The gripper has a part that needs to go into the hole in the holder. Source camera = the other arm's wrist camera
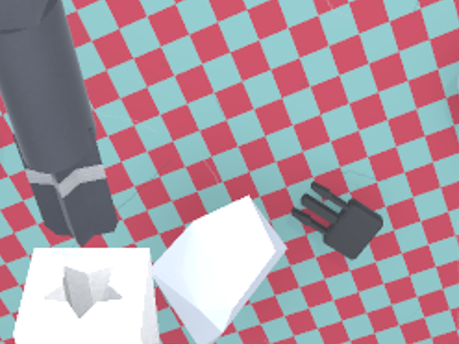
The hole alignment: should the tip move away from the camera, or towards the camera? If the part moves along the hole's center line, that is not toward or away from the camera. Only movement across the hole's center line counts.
Towards

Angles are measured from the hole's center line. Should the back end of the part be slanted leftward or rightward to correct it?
It should be slanted rightward.

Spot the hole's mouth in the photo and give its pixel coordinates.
(84, 289)

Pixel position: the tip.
(86, 227)

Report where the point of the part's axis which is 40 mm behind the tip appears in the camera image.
(20, 13)

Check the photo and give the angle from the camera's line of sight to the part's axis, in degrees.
52°

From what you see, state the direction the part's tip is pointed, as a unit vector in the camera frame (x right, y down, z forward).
[0.10, 0.65, 0.75]

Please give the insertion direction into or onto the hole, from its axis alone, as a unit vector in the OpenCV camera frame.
[0.00, 0.66, 0.75]

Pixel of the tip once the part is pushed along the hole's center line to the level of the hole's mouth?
(91, 255)

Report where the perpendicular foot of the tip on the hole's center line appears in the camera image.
(79, 260)
